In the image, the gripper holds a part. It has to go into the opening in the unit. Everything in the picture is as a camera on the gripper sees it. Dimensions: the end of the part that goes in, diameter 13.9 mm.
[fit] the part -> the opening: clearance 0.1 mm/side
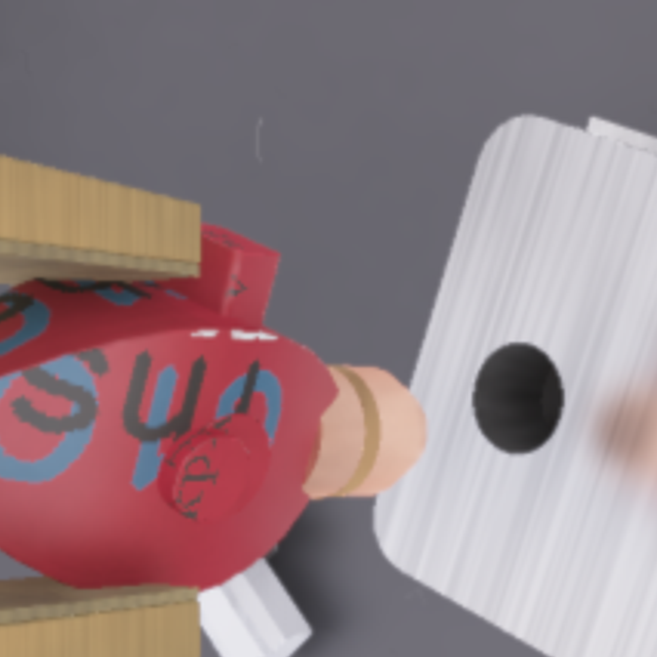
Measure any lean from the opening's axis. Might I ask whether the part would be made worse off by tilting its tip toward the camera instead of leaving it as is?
Yes

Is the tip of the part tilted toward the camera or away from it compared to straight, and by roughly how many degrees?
Toward the camera, 2°

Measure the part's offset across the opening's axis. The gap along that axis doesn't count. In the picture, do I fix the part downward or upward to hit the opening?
Fix it upward in the picture.
